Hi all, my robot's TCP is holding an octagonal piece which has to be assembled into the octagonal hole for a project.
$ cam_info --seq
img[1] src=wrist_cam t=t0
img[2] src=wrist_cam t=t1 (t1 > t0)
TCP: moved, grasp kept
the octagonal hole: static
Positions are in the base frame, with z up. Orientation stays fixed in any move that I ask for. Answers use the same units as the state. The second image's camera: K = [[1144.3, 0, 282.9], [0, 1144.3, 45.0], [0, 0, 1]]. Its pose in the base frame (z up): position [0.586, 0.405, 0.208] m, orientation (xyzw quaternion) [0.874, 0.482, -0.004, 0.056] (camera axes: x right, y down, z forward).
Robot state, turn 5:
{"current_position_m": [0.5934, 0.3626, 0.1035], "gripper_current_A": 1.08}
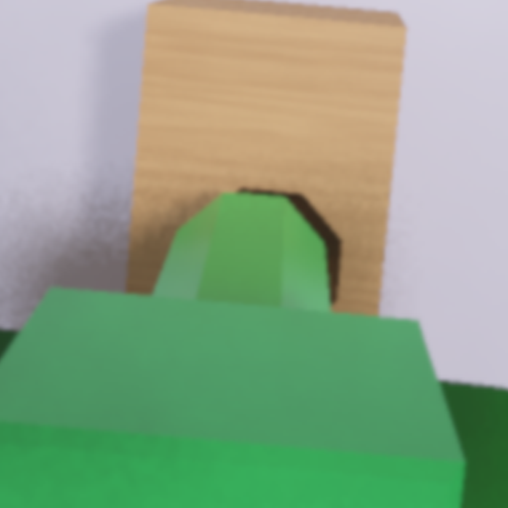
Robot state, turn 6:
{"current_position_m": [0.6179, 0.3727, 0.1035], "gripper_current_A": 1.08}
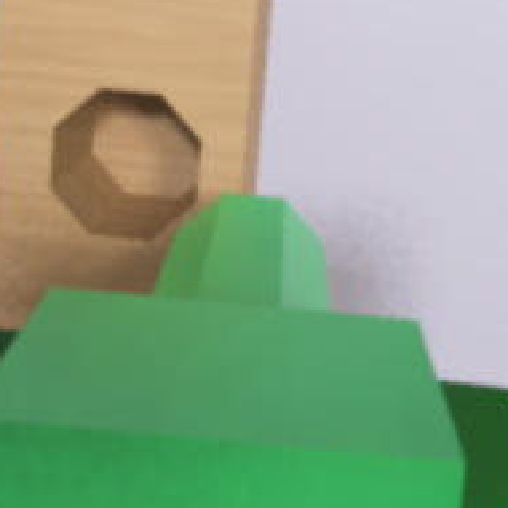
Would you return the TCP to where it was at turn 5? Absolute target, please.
[0.5934, 0.3626, 0.1035]
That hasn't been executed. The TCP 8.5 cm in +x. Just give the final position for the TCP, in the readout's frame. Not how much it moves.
[0.7029, 0.3727, 0.1035]
